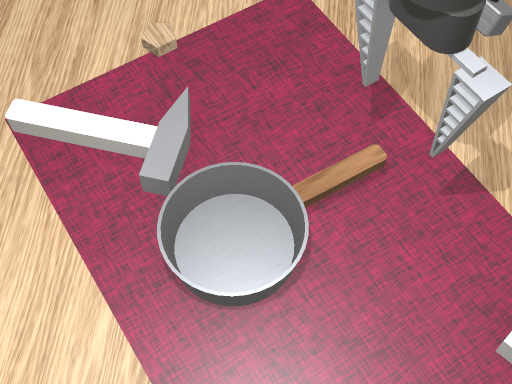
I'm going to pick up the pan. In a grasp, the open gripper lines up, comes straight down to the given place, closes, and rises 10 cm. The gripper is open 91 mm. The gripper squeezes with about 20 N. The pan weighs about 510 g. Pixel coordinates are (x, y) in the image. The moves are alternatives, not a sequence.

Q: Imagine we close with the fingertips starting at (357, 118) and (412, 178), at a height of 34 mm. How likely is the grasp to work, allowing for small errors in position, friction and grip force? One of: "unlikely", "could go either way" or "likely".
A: unlikely

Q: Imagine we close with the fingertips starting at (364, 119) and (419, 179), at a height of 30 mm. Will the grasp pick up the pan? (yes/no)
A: no
